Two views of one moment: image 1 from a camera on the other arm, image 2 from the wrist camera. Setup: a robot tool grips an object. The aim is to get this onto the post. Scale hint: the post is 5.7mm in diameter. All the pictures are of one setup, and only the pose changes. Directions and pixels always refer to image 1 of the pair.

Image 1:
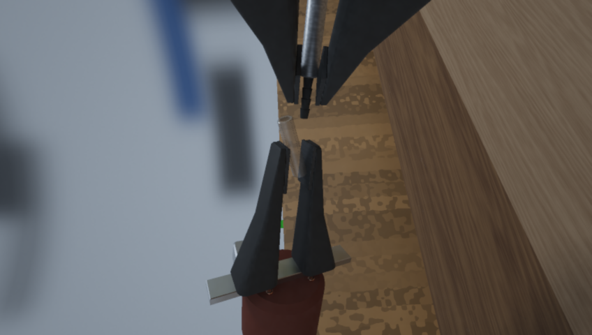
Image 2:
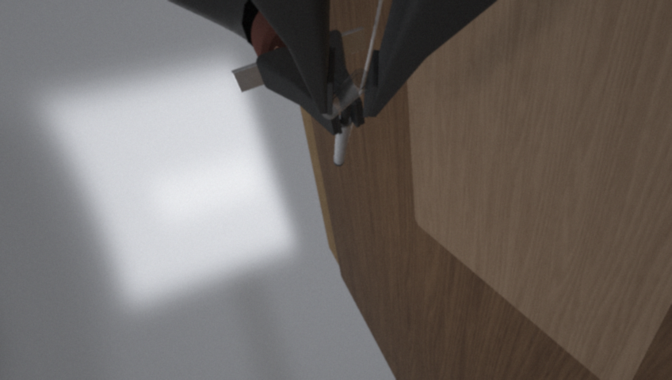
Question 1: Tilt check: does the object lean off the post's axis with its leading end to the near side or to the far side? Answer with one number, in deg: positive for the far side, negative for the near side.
-10
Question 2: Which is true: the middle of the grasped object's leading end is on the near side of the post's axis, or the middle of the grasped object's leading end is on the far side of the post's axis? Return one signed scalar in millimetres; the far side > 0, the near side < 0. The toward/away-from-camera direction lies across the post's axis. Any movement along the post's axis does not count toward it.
0.1
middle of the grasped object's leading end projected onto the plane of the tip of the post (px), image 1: [285, 116]

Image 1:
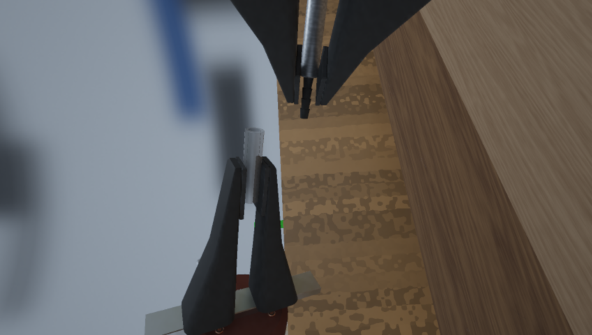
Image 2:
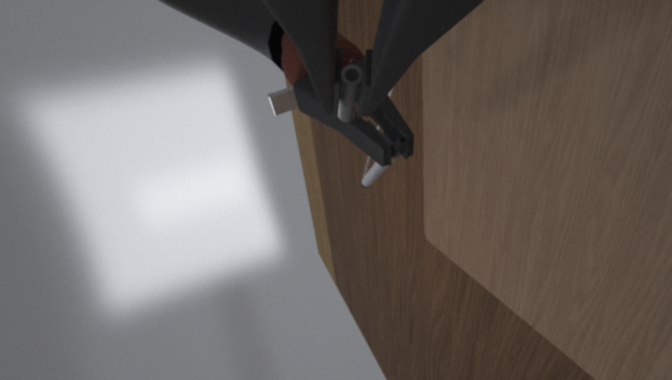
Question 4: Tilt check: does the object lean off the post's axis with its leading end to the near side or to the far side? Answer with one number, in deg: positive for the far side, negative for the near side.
1
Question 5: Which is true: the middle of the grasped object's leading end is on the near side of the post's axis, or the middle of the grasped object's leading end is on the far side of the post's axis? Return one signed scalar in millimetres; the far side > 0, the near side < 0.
-23.4
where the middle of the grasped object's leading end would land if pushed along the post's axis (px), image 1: [254, 125]

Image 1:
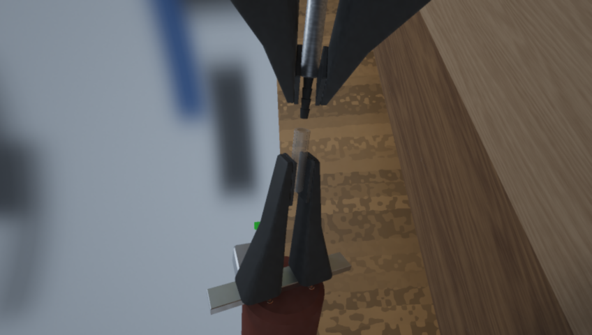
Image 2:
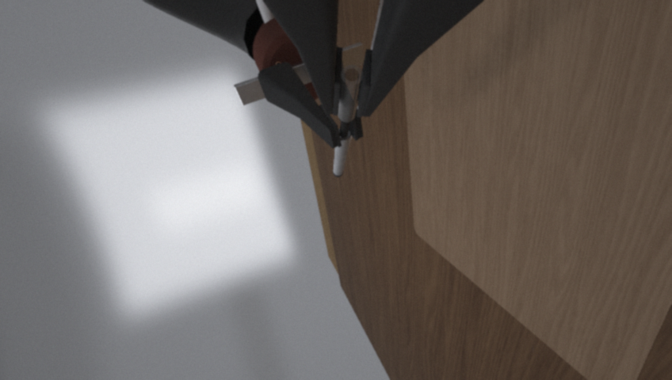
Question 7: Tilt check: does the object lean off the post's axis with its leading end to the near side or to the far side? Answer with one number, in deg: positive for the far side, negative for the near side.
0
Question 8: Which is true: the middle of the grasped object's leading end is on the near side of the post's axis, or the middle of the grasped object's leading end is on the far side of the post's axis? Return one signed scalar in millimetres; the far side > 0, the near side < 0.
0.0
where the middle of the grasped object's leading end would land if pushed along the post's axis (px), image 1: [303, 118]

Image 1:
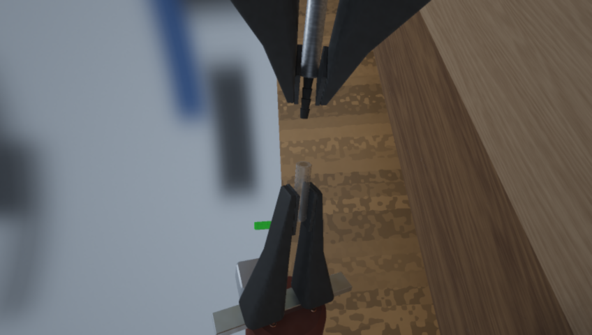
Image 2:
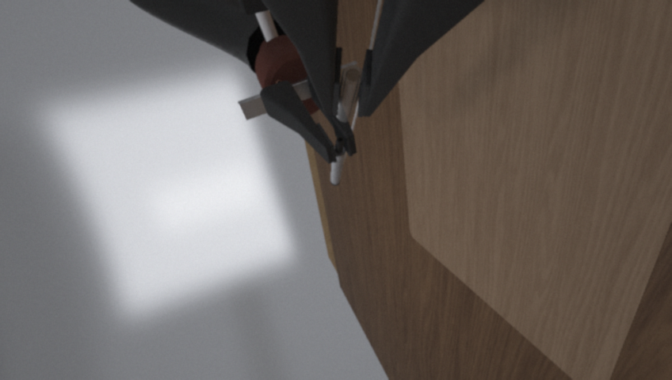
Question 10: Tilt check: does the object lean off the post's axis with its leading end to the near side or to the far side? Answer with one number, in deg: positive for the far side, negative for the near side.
-1
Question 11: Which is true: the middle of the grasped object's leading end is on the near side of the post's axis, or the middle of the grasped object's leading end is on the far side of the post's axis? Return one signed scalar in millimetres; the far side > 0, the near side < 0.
-3.8
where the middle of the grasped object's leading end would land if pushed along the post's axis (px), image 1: [309, 120]
